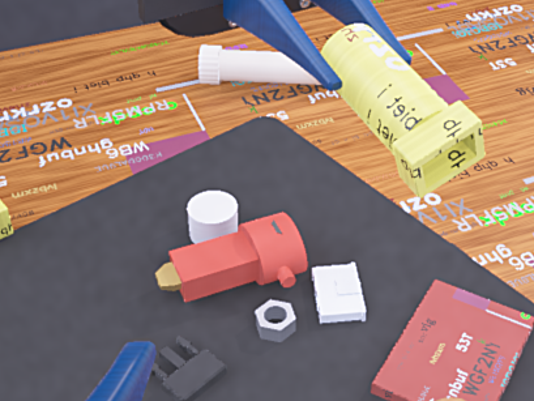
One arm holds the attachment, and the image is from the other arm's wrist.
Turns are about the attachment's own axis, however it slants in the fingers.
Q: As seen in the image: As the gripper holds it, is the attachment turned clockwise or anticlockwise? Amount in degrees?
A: 19° anticlockwise
